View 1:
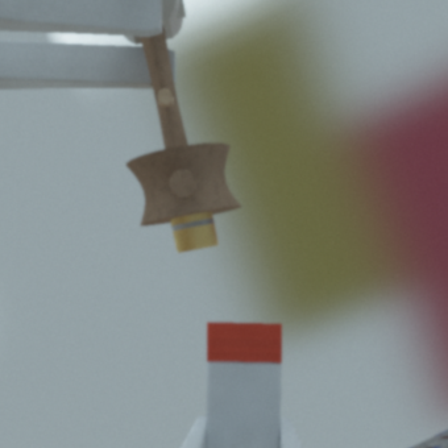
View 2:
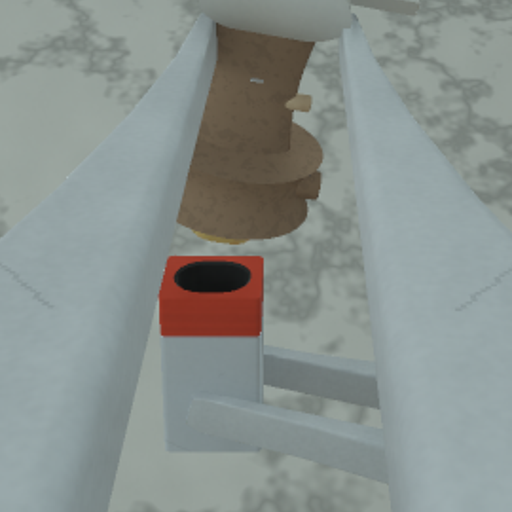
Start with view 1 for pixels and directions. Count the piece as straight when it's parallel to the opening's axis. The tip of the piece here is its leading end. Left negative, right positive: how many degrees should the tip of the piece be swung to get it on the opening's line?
-13°
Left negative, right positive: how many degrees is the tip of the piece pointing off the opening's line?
13°
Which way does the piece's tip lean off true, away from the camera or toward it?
Away
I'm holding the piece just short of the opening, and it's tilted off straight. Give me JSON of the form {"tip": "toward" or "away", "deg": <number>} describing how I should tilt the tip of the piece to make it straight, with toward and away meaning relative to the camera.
{"tip": "toward", "deg": 11}
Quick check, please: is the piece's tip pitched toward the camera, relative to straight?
No
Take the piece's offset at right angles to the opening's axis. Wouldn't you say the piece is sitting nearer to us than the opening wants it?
Yes
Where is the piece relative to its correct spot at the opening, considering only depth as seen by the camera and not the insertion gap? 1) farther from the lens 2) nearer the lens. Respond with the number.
2
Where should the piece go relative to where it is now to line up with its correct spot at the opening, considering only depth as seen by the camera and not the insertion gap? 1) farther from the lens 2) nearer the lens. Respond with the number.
1
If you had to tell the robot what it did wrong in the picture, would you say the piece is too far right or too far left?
I'd say it's too far left.
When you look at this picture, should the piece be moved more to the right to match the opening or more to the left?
right
